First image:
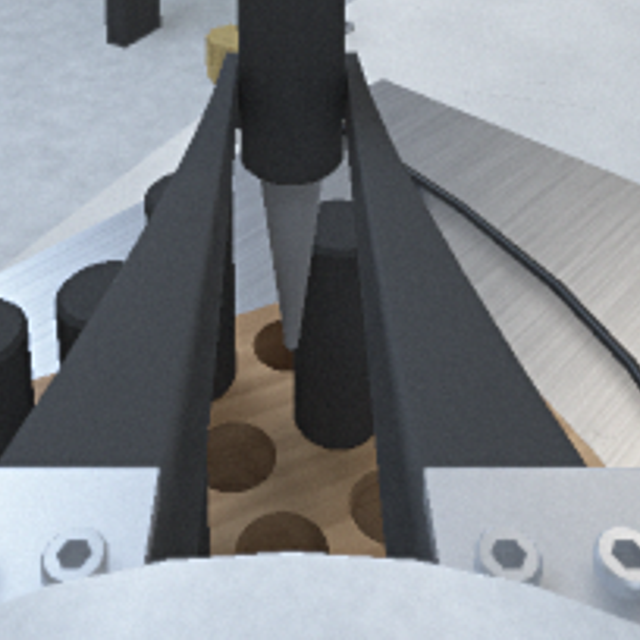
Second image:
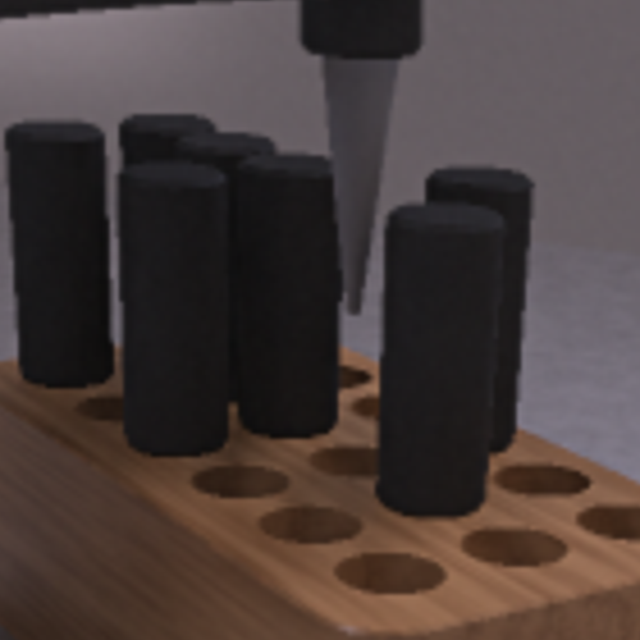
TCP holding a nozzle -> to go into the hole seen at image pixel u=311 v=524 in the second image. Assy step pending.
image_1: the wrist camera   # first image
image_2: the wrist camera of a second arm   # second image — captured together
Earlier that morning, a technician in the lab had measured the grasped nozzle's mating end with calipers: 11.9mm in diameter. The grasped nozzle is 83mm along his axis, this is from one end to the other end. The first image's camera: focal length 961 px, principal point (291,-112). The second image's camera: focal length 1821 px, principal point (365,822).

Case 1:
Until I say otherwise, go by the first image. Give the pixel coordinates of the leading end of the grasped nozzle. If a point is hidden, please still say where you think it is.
(291,344)
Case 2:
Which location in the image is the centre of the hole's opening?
(394,505)
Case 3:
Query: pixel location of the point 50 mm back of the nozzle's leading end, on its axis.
(291,98)
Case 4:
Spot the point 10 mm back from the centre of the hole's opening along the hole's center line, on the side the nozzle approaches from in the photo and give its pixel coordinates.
(395,461)
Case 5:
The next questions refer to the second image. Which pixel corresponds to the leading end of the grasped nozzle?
(353,312)
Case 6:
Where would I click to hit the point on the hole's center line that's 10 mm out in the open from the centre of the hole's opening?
(312,462)
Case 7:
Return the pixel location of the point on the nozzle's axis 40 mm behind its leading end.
(361,39)
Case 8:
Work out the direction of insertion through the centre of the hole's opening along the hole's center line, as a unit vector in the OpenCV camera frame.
[-0.03, 0.87, 0.50]
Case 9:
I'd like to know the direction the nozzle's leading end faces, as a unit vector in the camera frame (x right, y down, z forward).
[-0.03, 0.87, 0.50]
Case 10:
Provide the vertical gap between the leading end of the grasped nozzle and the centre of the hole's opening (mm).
28 mm
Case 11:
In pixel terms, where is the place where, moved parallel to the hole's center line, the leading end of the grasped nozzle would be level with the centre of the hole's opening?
(348,483)
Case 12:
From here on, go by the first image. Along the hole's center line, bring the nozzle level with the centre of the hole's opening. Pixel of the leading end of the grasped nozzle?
(291,467)
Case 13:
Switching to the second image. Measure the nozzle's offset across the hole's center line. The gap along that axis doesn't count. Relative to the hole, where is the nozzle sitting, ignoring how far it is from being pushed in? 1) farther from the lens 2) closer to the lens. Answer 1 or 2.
1
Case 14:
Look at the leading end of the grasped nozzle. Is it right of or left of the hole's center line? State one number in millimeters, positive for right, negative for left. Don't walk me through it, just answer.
6
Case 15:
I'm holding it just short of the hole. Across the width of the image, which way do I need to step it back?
To the left.
